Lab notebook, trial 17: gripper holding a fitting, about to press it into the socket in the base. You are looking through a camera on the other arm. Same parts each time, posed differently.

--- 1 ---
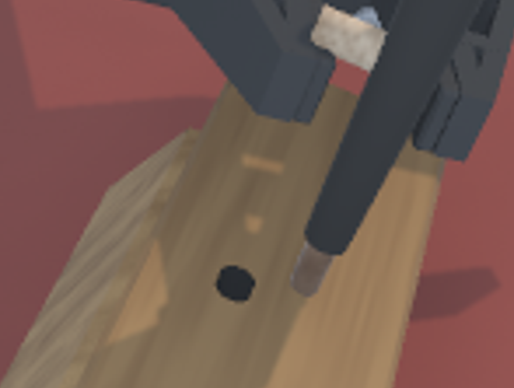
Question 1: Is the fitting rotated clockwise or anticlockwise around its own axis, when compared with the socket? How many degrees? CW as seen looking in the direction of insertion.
0 deg
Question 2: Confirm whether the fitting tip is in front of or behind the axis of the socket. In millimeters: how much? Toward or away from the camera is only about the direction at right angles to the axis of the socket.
4.6 mm behind
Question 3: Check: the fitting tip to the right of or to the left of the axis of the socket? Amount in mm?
7.6 mm right
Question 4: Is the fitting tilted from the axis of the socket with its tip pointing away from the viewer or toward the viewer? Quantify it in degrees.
5 deg away
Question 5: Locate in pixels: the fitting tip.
x=305, y=280
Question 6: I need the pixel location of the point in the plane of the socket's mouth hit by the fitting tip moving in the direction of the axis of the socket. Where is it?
x=301, y=289
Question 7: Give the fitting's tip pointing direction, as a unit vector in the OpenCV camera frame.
[-0.31, 0.78, 0.54]

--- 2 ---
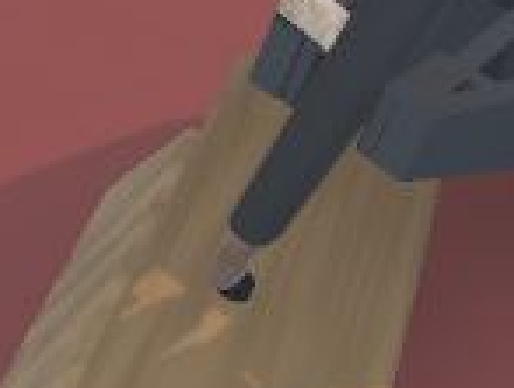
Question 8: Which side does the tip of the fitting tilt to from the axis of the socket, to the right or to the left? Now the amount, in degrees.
9 deg left
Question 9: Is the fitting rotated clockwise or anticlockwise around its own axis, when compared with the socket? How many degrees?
19 deg clockwise
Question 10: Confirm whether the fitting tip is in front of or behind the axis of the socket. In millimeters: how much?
3.3 mm in front
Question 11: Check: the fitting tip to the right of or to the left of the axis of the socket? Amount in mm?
1.8 mm left
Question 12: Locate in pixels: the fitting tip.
x=222, y=275
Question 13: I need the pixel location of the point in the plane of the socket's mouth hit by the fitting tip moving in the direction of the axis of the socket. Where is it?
x=215, y=293
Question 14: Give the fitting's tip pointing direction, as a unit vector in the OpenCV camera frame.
[-0.46, 0.76, 0.46]

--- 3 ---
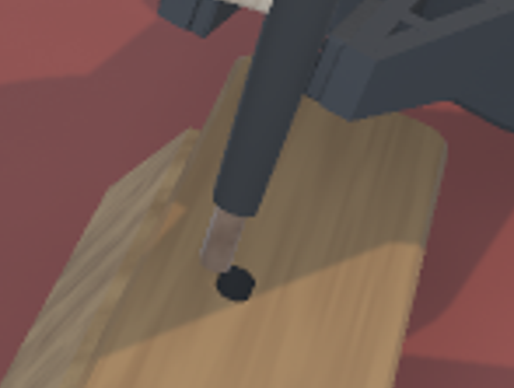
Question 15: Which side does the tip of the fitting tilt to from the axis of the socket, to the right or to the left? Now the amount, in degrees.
4 deg right
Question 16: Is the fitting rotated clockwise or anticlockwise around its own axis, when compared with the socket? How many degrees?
8 deg anticlockwise
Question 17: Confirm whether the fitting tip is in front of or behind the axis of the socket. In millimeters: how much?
1.6 mm behind
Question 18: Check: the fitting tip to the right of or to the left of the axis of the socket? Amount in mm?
3.4 mm left
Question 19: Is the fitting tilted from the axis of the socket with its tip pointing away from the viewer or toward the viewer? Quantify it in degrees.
10 deg toward
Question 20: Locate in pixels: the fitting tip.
x=214, y=261
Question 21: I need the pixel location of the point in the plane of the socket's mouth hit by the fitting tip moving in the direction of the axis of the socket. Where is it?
x=212, y=265
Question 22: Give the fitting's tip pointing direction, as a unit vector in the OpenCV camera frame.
[-0.30, 0.91, 0.30]

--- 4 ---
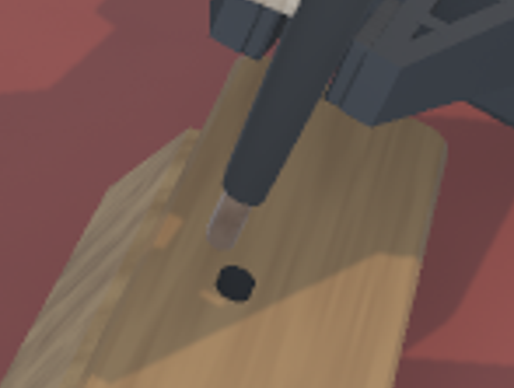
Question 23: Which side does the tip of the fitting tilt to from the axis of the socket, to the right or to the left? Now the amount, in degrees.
2 deg left
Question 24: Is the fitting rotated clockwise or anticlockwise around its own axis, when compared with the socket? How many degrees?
5 deg anticlockwise
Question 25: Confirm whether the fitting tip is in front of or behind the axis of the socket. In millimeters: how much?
4.4 mm behind
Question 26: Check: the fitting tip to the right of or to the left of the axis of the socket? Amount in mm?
4.0 mm left
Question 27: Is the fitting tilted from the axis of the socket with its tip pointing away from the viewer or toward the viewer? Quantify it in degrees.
1 deg away
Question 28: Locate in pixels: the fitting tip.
x=220, y=235
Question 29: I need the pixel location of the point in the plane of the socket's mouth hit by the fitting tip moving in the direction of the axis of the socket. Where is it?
x=214, y=250
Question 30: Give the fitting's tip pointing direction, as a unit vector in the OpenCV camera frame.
[-0.36, 0.80, 0.48]

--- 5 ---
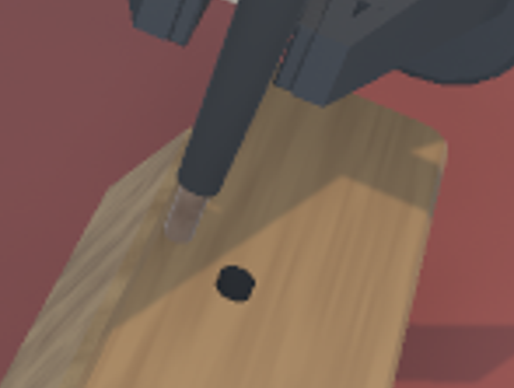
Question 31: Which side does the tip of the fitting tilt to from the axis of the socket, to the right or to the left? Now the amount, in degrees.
0 deg
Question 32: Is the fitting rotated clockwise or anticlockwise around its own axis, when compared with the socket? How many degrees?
0 deg
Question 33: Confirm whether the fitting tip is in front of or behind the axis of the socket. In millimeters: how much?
4.7 mm behind
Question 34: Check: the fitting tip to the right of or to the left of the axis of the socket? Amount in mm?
8.9 mm left
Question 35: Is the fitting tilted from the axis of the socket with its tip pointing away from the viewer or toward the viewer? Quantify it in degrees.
0 deg
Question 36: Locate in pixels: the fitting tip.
x=179, y=229
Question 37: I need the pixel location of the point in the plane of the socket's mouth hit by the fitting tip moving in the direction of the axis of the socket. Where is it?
x=177, y=233
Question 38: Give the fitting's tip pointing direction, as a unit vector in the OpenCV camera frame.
[-0.33, 0.82, 0.46]

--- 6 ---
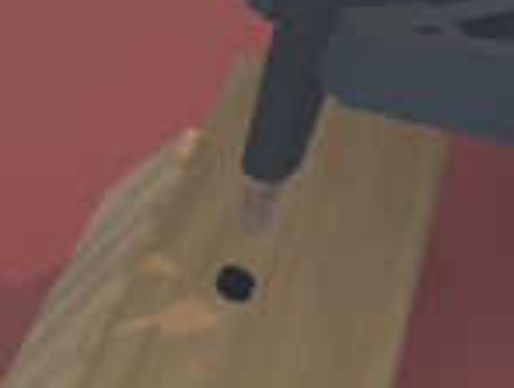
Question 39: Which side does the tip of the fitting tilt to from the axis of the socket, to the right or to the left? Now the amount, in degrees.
5 deg right
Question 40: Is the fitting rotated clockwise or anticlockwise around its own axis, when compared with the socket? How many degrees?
21 deg clockwise
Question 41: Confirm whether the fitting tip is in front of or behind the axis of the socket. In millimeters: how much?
2.9 mm behind
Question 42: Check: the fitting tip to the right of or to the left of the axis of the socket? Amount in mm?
0.9 mm left
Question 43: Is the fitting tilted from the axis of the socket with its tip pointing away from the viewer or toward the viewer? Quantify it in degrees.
0 deg
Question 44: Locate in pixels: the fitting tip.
x=253, y=222
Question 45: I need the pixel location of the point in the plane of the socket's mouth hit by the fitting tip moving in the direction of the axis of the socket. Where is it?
x=234, y=267
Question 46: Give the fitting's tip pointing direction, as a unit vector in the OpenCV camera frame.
[-0.24, 0.86, 0.45]

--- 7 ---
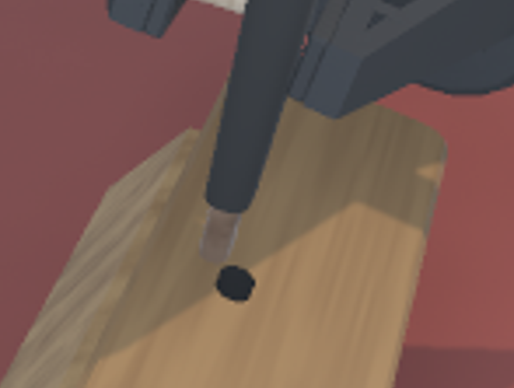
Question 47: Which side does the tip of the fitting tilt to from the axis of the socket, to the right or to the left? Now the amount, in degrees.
6 deg right
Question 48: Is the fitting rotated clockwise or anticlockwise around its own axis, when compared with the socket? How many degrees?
2 deg clockwise
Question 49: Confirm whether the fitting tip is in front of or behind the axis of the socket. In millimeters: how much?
2.2 mm behind
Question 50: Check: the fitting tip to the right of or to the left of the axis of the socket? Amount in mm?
3.8 mm left
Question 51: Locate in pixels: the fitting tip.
x=215, y=249
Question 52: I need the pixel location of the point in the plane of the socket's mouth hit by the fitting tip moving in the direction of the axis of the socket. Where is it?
x=210, y=260
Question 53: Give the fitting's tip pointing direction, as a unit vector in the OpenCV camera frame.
[-0.22, 0.86, 0.46]

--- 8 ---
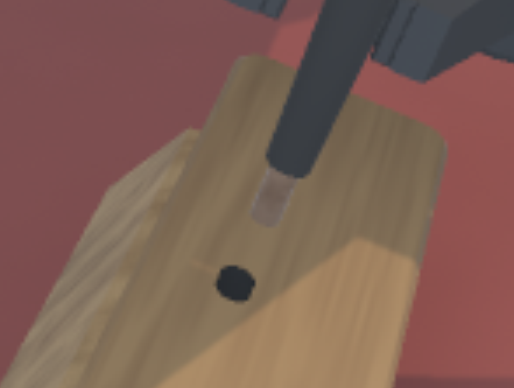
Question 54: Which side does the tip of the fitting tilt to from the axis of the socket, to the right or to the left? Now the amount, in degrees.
0 deg
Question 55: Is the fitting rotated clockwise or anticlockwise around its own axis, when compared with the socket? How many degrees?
0 deg
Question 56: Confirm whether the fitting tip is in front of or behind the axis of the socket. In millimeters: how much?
0.0 mm
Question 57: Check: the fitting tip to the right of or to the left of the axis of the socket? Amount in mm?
0.0 mm
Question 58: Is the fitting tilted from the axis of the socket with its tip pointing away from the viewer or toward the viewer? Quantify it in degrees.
0 deg
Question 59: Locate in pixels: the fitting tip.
x=266, y=212
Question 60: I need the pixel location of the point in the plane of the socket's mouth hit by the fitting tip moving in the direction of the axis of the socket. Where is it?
x=235, y=283
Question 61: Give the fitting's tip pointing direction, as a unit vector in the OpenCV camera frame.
[-0.33, 0.82, 0.46]
